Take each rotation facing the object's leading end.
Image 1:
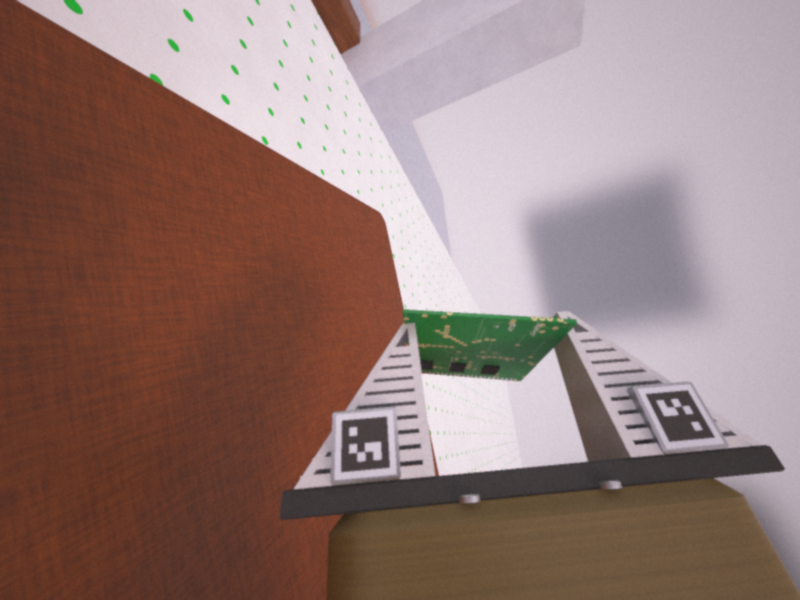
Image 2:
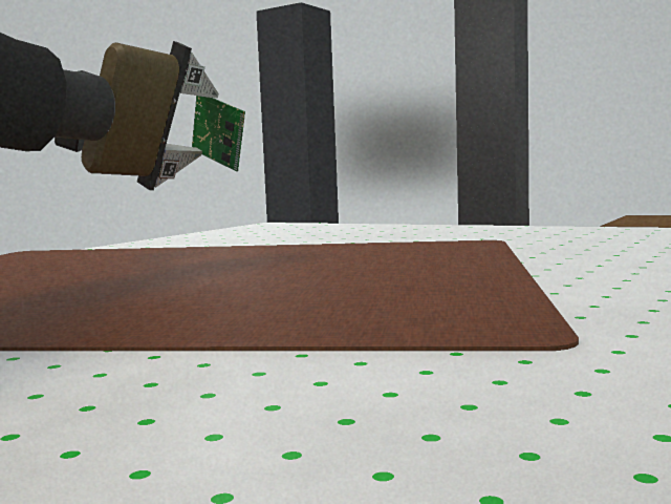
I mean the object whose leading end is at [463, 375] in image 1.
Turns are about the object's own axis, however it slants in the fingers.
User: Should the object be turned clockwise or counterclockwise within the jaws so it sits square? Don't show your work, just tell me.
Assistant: clockwise
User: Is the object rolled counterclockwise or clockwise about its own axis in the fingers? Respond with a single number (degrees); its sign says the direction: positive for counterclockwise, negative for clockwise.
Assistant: 10
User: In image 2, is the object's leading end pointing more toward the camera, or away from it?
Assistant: toward
